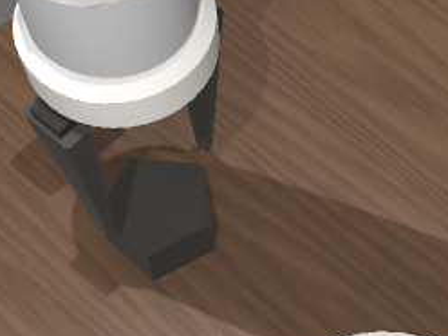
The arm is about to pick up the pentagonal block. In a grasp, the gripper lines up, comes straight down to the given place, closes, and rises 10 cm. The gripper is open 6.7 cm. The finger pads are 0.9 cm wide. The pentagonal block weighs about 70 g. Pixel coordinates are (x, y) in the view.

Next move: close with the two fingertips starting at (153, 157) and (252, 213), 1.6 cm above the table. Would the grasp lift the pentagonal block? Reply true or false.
false
